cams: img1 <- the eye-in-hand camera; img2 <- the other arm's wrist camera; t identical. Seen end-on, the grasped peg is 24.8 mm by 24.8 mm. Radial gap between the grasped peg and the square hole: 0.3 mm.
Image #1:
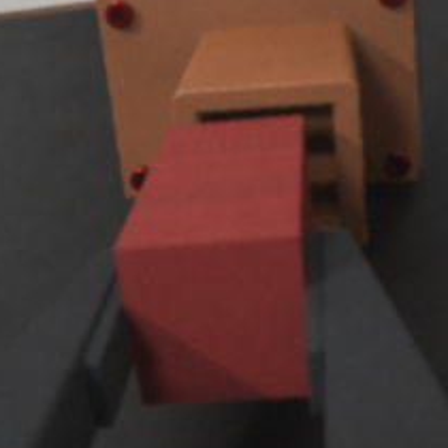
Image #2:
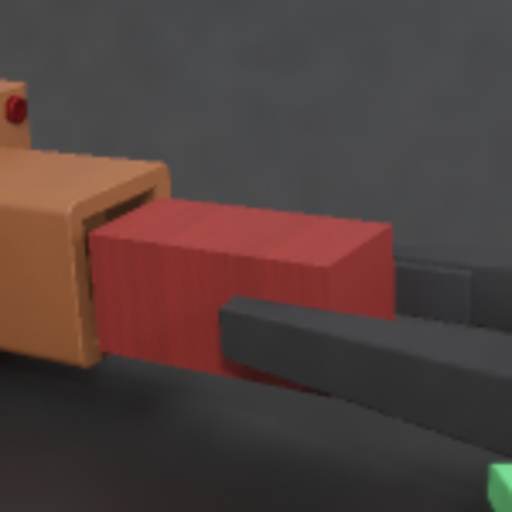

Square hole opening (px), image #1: [271, 174]
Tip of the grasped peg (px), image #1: [243, 182]
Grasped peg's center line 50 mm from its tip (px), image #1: [218, 317]
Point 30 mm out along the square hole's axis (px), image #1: [264, 240]
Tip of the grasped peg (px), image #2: [130, 272]
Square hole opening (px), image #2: [127, 264]
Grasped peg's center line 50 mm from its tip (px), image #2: [353, 308]
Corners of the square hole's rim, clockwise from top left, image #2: [85, 222], [157, 189], [166, 301], [96, 341]
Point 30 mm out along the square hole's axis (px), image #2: [251, 283]
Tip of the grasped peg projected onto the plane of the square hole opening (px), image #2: [112, 270]
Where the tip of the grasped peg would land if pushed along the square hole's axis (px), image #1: [244, 174]

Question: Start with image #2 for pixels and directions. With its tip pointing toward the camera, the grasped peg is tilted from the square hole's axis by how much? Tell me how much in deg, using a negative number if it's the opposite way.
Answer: 0

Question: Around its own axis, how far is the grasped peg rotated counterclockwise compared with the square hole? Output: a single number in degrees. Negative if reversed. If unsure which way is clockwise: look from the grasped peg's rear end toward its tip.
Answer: 1

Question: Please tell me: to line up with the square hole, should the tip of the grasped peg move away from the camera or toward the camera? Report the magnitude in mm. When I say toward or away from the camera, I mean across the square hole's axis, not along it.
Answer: Away, 4.9 mm

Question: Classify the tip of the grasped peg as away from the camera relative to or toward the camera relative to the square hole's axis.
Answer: Toward

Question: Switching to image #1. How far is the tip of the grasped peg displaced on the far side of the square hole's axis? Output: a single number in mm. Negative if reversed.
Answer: 0.8

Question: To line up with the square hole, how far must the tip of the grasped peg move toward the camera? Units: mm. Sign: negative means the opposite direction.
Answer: 0.8
